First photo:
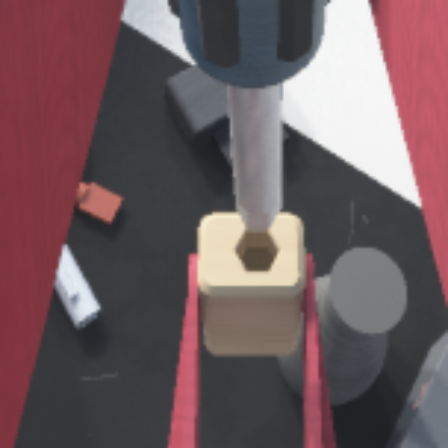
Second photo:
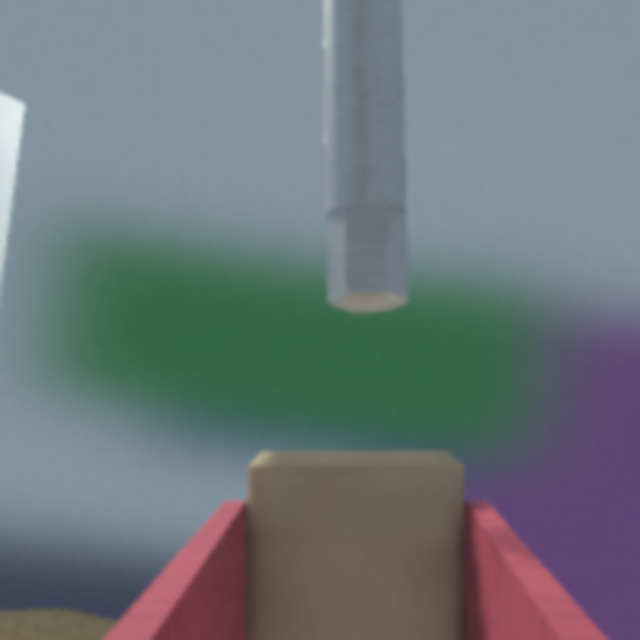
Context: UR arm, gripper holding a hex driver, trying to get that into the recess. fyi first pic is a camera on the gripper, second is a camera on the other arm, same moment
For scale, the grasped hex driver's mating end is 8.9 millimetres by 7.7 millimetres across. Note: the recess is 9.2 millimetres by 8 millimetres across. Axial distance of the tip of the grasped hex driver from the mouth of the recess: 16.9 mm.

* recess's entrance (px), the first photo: (257, 250)
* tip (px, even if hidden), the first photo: (258, 209)
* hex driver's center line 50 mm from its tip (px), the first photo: (254, 94)
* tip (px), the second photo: (368, 305)
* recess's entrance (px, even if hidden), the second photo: (367, 456)
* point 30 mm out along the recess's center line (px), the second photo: (367, 181)
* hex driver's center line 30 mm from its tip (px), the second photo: (363, 39)
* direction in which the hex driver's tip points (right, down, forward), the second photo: [0.02, 1.00, -0.05]
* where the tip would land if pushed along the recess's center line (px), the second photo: (368, 457)
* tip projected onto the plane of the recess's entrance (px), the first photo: (257, 239)
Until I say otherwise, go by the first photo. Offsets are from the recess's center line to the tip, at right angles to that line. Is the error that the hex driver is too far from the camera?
Yes
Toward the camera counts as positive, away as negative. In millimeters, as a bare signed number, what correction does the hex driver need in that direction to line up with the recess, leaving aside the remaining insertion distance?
2.2
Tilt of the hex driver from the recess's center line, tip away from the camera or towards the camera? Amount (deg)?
0 degrees
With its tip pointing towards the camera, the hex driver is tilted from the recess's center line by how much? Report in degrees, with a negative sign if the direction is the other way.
0
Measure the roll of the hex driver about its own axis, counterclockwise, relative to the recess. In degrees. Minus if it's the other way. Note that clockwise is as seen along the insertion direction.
-2
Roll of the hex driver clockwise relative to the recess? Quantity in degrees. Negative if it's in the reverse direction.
+2
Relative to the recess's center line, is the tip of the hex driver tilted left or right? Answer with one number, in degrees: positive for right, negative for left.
+1
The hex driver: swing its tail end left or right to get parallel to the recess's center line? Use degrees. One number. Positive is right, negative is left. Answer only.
+1
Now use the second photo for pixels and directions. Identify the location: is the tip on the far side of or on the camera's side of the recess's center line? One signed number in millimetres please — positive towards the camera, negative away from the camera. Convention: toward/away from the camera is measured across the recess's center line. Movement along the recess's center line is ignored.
-2.2
